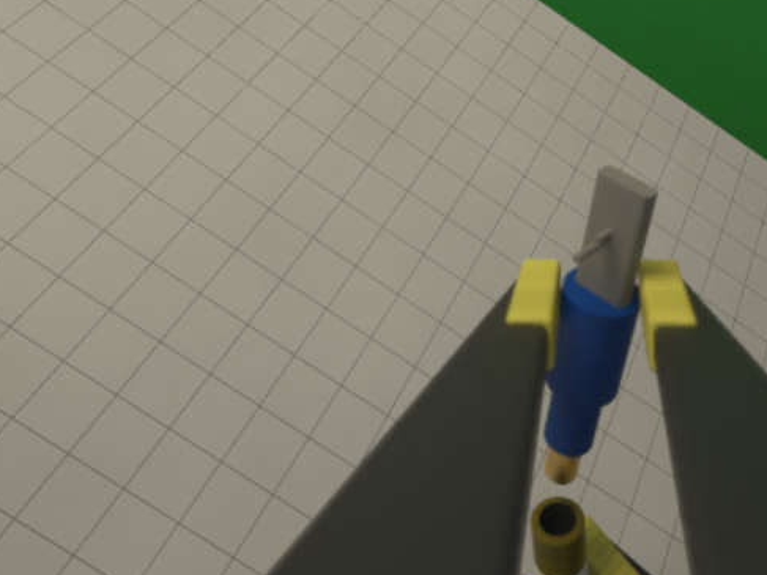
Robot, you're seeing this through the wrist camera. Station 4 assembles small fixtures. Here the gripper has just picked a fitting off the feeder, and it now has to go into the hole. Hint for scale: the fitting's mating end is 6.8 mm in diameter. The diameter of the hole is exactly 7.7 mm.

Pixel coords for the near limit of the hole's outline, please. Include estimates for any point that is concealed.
(558, 536)
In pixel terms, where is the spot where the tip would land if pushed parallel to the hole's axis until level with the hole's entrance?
(562, 498)
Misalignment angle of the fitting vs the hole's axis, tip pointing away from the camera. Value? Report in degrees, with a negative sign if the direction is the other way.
1.1
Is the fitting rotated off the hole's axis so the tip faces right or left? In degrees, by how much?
Left, 12.0 degrees
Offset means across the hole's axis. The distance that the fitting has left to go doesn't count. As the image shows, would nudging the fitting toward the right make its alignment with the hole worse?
Yes
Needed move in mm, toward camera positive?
5 mm
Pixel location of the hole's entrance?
(557, 519)
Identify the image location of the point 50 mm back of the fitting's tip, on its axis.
(606, 271)
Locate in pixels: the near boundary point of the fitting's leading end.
(561, 485)
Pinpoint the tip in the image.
(560, 471)
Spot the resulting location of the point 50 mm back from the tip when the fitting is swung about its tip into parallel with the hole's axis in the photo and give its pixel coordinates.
(546, 267)
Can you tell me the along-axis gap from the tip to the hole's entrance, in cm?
0.8 cm
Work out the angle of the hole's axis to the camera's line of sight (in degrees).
37.4 degrees
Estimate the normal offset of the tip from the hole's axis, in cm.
0.5 cm
